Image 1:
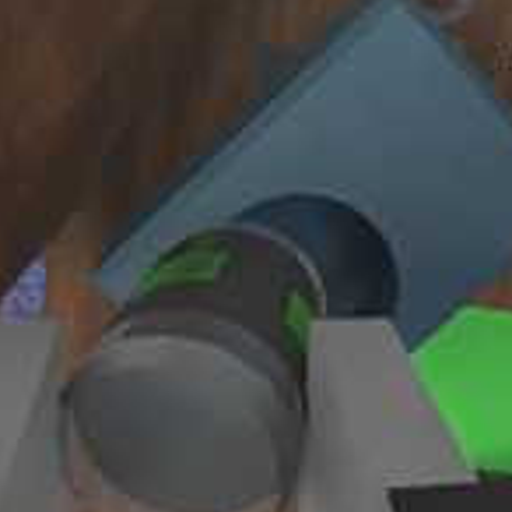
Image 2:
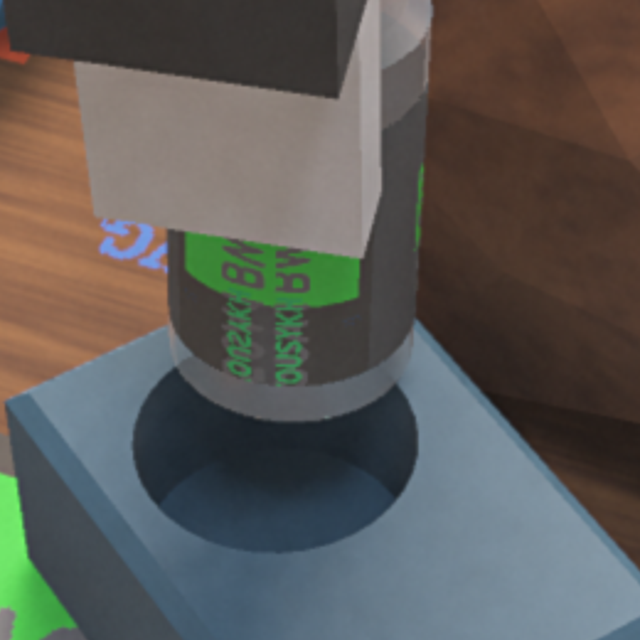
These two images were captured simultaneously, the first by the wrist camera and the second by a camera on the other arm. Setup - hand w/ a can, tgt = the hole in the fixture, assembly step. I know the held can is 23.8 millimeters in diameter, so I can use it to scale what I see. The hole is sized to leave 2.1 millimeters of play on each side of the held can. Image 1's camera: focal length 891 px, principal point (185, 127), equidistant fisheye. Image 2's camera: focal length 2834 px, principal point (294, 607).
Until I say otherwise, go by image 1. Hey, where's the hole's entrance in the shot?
(298, 292)

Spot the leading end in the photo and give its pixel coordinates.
(237, 301)

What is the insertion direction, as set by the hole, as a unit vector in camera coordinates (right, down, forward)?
[0.07, -0.17, 0.98]

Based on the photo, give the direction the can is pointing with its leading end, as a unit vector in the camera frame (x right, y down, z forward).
[0.20, -0.17, 0.96]

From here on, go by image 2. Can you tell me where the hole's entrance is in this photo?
(275, 440)

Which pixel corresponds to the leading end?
(291, 354)

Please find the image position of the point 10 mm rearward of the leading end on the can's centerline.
(292, 275)

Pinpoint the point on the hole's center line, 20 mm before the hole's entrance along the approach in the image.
(271, 299)

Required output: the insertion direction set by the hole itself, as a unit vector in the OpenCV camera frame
[0.01, 0.60, 0.80]

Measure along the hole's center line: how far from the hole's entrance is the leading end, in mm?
3.1 mm

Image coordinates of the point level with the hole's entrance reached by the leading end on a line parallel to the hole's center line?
(291, 375)

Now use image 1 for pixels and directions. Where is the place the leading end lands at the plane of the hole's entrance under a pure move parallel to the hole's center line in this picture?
(237, 293)

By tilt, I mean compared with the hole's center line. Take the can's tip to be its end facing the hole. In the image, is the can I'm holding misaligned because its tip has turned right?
Yes

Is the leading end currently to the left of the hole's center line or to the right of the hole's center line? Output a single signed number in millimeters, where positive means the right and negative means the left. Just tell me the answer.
-8.4

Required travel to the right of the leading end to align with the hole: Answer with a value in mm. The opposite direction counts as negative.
8.4
